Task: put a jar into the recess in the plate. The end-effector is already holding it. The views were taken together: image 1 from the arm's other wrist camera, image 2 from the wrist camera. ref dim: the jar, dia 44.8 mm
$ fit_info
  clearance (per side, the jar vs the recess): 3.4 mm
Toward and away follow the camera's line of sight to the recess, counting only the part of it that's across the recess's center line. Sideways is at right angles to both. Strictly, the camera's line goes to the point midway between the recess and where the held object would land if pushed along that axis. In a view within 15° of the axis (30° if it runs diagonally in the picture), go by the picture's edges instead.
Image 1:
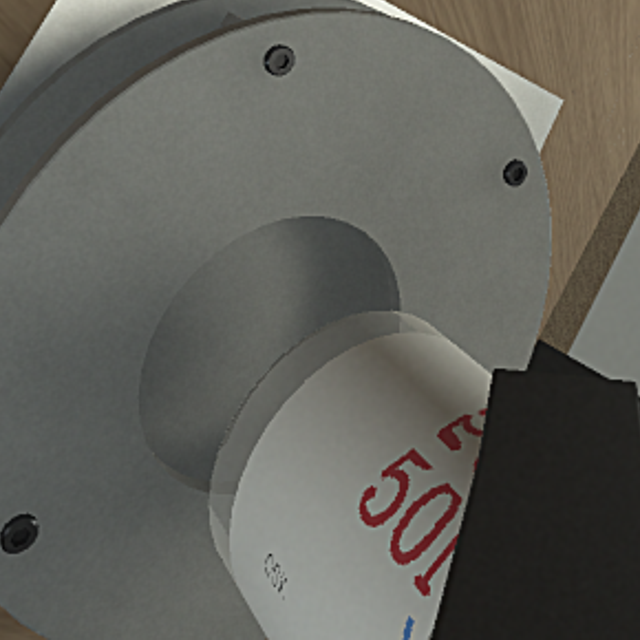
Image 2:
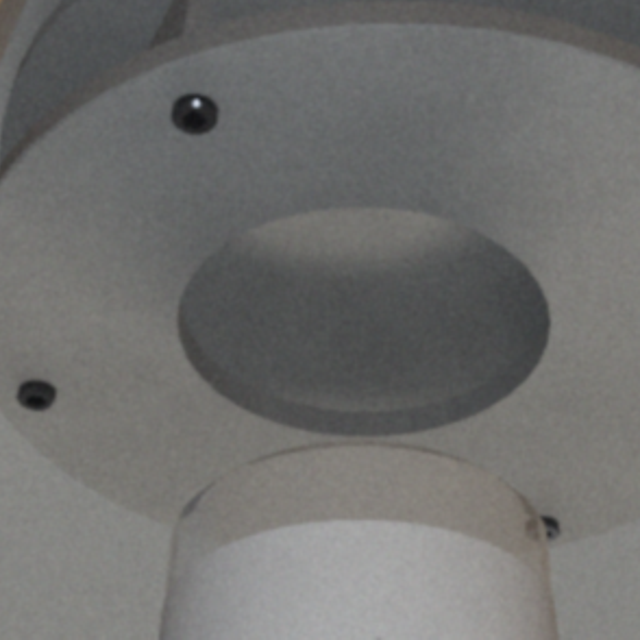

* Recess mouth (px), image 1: [280, 352]
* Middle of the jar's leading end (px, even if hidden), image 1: [341, 444]
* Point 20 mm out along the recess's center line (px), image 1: [325, 404]
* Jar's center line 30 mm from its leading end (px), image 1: [435, 553]
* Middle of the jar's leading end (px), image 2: [359, 536]
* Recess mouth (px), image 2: [363, 331]
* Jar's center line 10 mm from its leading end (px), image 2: [359, 618]
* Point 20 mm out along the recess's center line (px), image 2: [362, 461]
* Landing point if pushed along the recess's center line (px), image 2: [362, 319]
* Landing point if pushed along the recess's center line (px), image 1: [265, 356]
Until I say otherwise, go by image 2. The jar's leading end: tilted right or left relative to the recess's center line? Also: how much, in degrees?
0°
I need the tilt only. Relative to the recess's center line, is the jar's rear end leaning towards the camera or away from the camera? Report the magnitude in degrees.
0°
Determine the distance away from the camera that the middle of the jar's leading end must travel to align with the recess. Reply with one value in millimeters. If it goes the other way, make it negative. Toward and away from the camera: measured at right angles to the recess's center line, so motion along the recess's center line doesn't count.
2.8
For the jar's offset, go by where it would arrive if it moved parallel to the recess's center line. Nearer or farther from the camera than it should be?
nearer
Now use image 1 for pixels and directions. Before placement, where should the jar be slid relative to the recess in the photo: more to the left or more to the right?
It should be slid more to the right.
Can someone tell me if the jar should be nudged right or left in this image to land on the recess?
It should be nudged right.
